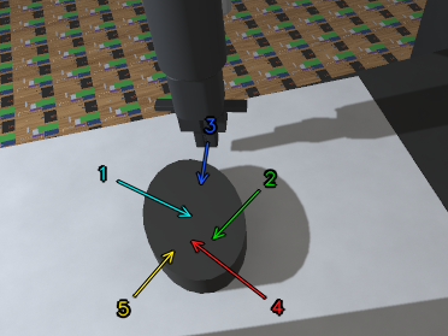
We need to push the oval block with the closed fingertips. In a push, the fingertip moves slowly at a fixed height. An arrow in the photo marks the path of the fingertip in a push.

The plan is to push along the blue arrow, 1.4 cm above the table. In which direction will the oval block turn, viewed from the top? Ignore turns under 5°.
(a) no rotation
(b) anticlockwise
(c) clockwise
a
